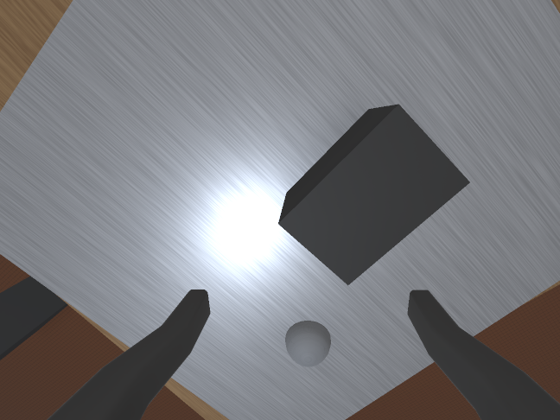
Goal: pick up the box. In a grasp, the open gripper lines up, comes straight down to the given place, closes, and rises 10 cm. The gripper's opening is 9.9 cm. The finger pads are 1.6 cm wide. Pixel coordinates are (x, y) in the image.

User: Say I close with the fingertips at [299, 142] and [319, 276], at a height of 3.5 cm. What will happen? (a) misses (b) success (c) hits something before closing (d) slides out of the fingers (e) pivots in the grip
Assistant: d
